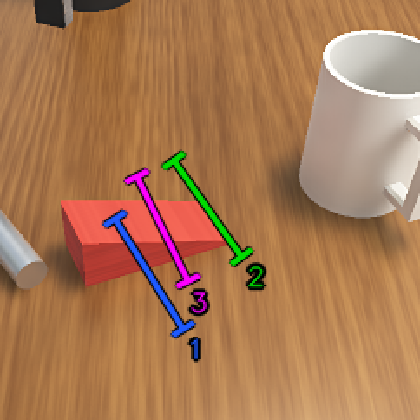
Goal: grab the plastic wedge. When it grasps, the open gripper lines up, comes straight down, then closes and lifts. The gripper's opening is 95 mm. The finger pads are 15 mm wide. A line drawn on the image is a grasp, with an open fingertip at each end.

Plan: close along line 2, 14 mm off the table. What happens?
The fingers miss it, and close on air.
